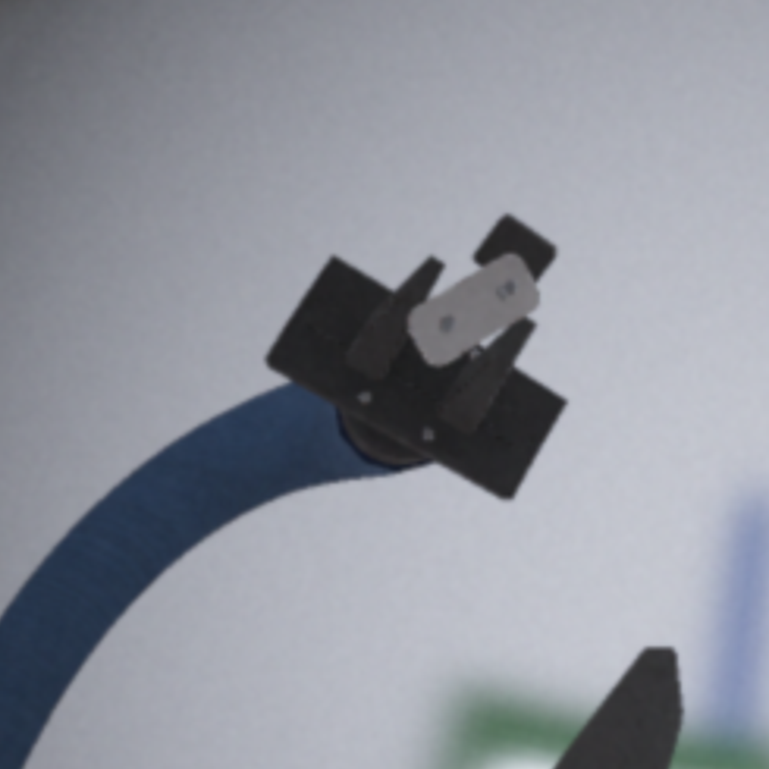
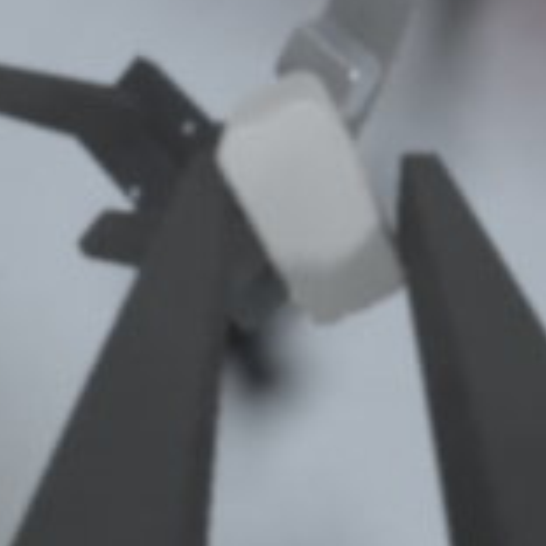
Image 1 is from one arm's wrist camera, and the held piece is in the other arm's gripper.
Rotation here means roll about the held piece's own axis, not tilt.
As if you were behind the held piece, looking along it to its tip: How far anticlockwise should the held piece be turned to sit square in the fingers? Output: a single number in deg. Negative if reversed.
-26.8
